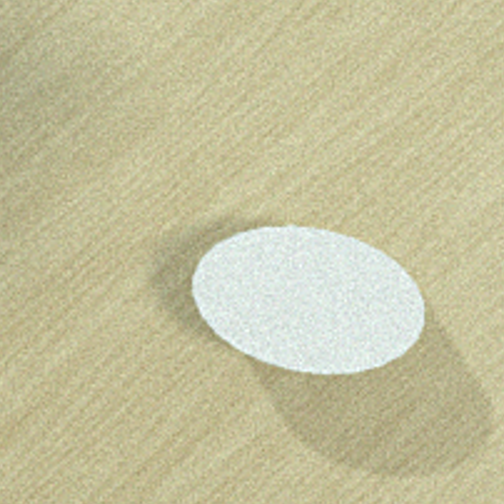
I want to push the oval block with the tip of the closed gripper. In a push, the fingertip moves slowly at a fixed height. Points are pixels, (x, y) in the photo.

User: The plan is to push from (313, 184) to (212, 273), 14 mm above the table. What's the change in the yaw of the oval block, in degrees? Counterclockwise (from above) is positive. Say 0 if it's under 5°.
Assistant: 27
